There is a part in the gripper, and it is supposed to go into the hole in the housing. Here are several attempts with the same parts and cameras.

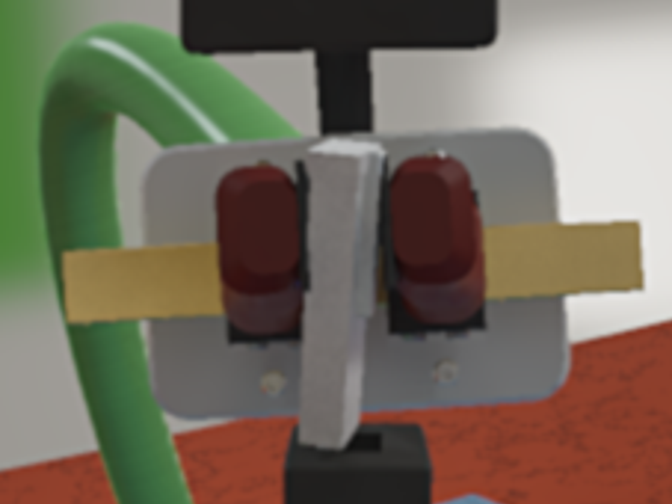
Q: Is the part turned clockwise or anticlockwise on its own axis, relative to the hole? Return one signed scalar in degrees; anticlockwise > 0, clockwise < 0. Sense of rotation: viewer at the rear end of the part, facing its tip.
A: -13.6
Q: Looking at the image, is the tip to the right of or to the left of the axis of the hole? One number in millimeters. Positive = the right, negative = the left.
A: -3.0
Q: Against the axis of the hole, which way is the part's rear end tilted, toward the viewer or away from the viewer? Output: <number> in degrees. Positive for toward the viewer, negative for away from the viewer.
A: 9.1
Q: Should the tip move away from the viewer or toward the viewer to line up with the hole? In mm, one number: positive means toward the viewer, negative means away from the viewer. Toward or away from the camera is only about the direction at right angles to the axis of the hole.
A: -2.2
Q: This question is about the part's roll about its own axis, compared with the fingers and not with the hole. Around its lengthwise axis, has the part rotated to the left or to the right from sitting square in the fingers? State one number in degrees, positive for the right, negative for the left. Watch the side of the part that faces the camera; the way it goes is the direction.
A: -14.6

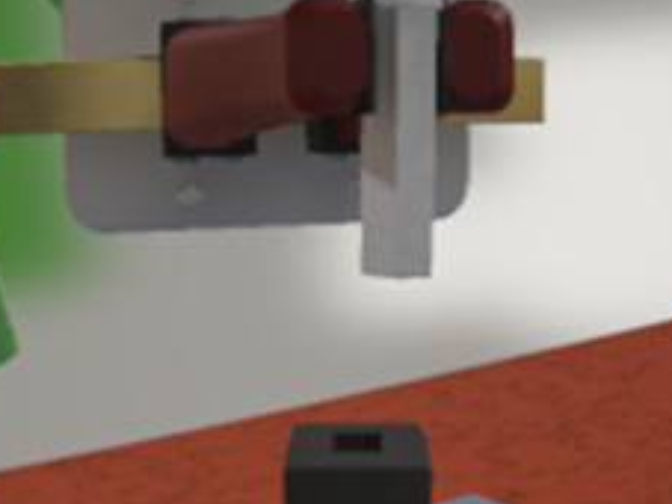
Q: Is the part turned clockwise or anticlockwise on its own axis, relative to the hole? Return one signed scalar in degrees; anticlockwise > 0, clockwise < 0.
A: 29.9
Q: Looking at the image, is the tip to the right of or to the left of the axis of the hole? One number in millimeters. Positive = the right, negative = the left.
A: 3.9
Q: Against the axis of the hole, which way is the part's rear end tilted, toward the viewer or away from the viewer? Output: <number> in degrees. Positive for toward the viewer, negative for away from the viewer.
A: -2.3
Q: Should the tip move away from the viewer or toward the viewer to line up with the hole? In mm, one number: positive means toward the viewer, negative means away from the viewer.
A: 1.4
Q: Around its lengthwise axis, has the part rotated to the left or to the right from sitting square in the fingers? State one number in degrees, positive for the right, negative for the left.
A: 17.8

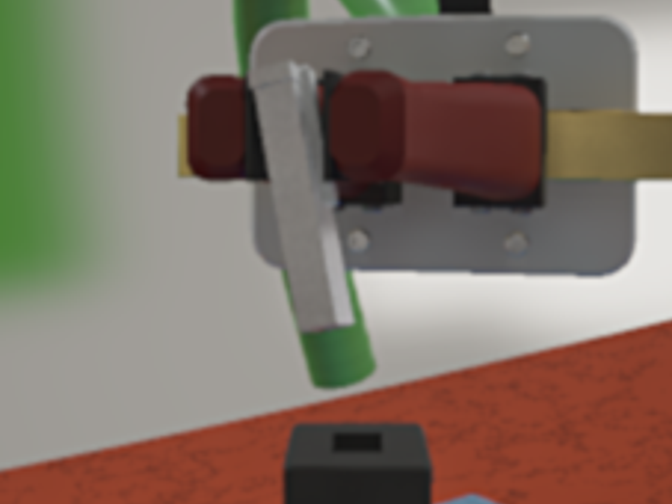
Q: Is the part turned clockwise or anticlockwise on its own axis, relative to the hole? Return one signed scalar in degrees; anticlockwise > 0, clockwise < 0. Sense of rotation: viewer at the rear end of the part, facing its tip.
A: -13.5
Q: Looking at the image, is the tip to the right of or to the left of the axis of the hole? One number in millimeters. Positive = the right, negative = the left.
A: -3.3
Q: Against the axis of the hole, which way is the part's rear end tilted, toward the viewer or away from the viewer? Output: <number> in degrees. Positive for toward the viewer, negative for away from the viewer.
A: -11.5
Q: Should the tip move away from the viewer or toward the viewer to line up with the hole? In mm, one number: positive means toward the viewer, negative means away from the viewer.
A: 7.8
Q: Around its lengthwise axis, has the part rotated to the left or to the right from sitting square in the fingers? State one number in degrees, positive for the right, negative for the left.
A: -1.0

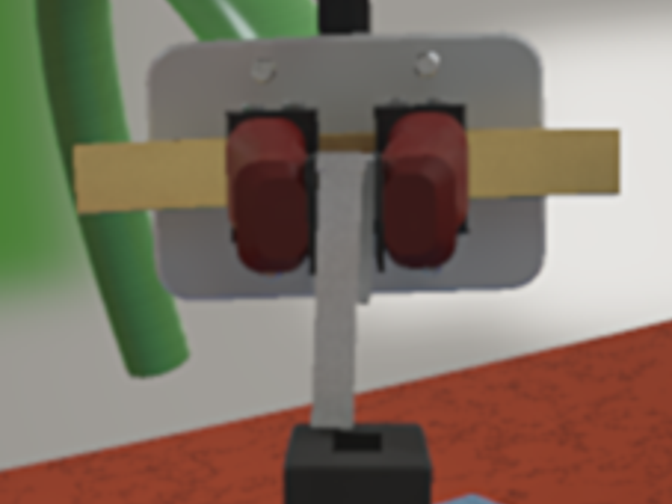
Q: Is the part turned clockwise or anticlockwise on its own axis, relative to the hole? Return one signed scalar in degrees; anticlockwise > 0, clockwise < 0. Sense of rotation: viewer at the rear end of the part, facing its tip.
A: 0.3
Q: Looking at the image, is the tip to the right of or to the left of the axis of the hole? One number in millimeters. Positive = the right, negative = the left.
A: -2.7
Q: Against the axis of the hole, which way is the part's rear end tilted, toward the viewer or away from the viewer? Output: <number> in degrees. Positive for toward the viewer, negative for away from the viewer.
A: -3.0
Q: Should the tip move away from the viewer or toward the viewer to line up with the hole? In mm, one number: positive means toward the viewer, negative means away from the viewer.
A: 6.4
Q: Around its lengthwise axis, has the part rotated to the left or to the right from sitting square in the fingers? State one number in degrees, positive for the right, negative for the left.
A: 0.2
